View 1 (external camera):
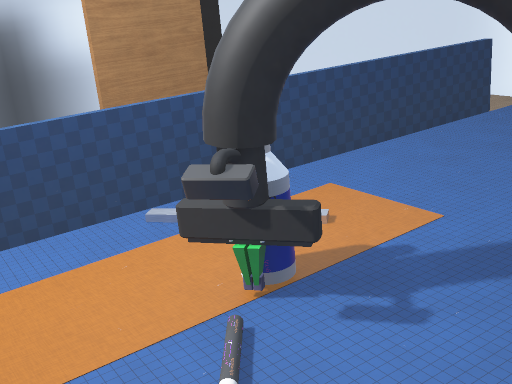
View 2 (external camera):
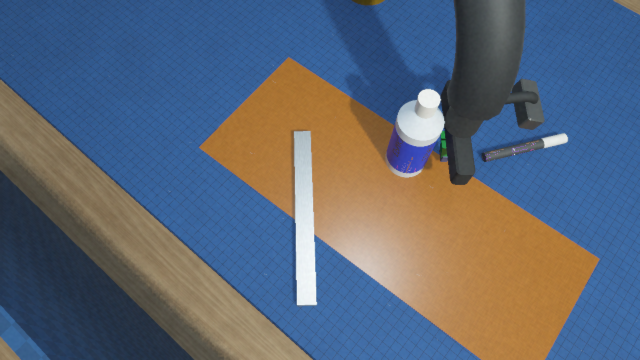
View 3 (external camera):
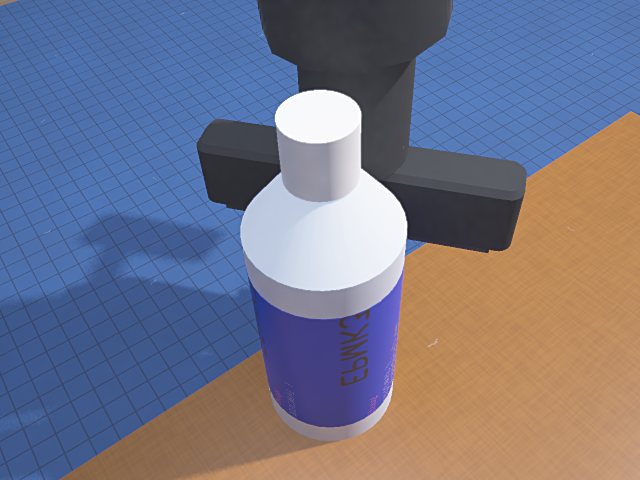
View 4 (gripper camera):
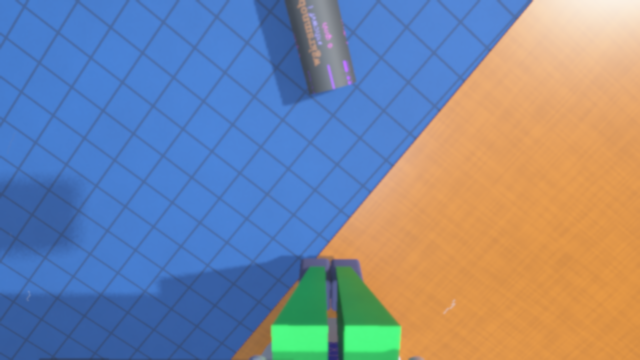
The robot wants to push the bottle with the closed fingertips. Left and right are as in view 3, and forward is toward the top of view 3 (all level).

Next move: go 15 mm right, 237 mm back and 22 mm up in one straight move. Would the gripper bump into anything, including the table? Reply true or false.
true
